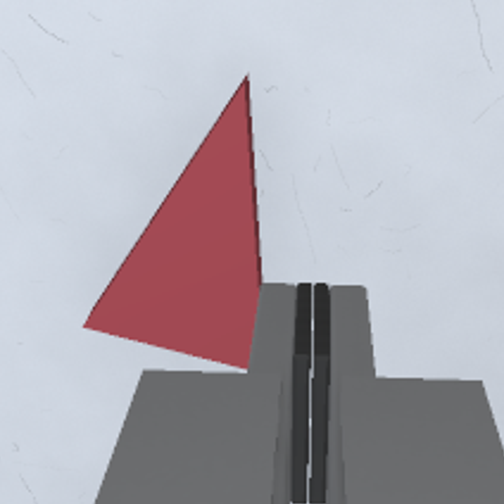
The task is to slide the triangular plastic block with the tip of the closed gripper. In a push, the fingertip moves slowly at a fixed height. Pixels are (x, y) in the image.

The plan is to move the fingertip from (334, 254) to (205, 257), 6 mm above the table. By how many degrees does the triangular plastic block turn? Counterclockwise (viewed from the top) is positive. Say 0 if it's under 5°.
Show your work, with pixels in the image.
In the image, it goes mostly left.
The center of mass is at (198, 259).
The push's line passes through the center of mass.
Pushing left, through the center of mass, slides it with almost no turn.
Answer: 0
